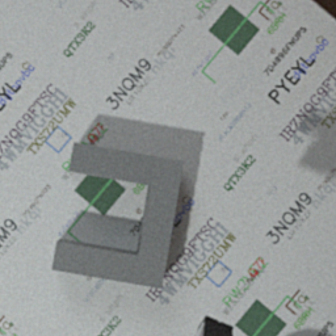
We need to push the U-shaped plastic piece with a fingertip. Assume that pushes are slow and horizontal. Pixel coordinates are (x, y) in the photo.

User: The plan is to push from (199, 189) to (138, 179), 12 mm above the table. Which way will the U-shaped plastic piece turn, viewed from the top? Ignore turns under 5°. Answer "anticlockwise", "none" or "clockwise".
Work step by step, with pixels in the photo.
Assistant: In the photo, it goes mostly left.
The center of mass is at (127, 216).
The push's line passes above the center of mass.
Pushing left, above the center of mass, turns it counterclockwise.
Answer: anticlockwise
